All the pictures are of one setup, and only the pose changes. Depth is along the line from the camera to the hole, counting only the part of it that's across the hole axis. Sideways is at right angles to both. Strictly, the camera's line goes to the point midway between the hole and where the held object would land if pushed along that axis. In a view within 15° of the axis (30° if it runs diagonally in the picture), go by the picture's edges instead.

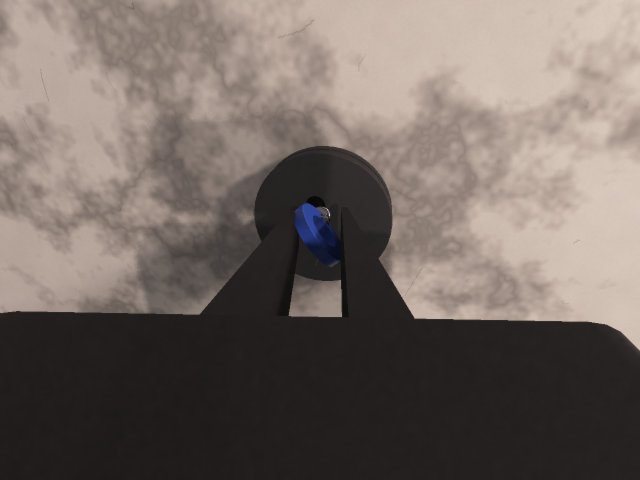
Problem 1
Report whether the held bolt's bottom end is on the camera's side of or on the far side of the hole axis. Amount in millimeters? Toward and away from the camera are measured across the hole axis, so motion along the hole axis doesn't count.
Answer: far side, 0.7 mm
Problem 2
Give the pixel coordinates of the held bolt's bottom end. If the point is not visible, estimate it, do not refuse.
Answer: [321, 214]
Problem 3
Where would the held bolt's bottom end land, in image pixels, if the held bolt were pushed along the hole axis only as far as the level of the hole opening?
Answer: [322, 210]

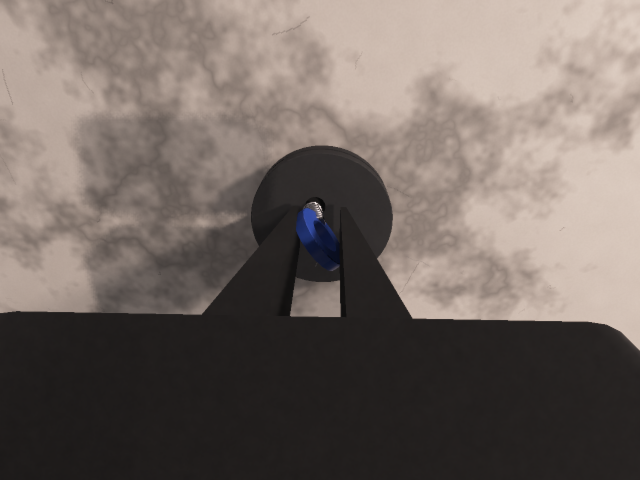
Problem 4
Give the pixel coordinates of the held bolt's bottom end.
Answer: [311, 209]
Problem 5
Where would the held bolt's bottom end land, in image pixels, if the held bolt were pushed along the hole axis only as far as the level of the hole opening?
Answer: [312, 206]

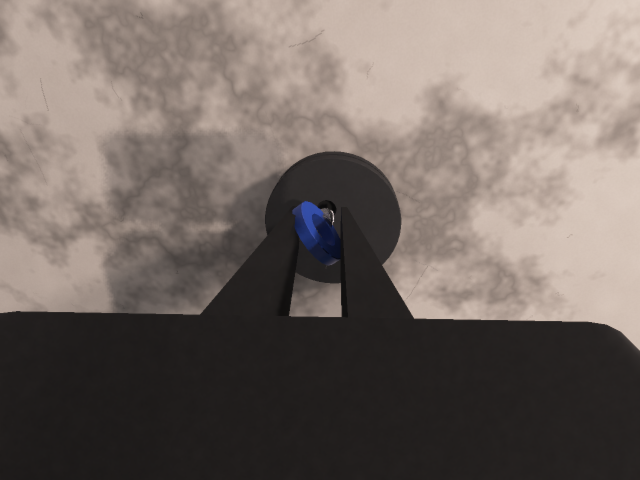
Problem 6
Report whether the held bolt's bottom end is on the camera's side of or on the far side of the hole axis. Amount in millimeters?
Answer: 0.0 mm
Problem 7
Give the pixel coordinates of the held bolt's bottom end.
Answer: [325, 216]
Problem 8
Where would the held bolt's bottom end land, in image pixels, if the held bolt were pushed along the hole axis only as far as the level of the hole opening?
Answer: [326, 209]
